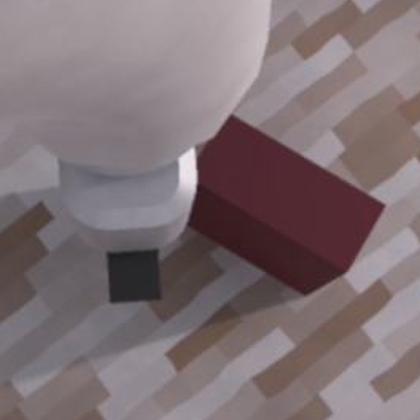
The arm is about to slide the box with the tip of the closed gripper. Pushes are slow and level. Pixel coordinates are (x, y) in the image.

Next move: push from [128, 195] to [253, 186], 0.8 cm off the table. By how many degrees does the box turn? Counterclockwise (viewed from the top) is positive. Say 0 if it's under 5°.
-22

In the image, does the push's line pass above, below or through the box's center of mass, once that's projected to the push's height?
Above it

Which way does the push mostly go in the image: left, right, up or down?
right
